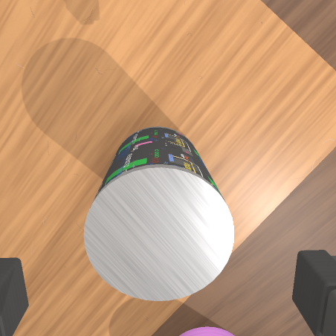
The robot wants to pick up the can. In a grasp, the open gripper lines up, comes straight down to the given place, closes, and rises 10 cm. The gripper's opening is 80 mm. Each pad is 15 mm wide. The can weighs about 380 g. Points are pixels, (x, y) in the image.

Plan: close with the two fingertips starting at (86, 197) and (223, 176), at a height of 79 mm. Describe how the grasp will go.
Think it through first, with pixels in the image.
Way in: clear.
The fingers overlap it by 31 mm from their tips.
Width at the pads: 71 mm
Once gripped, the pads press on it about 15° from head-on.
Weight: about 380 g
Center of mass: (157, 195), 15 mm horizontally from the middle of where it's gripped
The pads can hold that.
Answer: It's held firmly, and lifts cleanly.
